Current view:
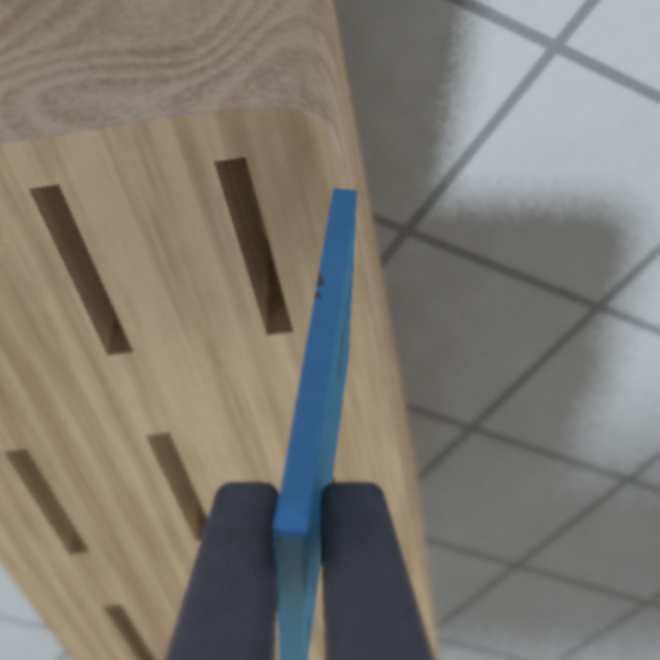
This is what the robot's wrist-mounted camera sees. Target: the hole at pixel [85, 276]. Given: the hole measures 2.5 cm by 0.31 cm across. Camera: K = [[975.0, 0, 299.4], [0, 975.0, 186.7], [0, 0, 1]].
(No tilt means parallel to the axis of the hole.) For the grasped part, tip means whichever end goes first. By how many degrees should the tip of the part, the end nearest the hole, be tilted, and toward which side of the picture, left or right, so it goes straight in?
8° to the left
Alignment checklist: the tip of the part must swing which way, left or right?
left
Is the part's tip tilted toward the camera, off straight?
Yes.
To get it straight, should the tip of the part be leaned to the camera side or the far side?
Lean it 5° to the far side.
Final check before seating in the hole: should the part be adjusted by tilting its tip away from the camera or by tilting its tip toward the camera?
It should be adjusted by tilting its tip 5° away from the camera.
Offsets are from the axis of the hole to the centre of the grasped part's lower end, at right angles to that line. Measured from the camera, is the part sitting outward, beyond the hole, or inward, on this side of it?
Inward
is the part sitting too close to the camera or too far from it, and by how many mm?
too close to the camera, 9.1 mm
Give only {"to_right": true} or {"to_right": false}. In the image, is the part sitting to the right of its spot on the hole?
{"to_right": true}
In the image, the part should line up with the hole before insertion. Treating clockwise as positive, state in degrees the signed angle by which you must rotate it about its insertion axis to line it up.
-10°
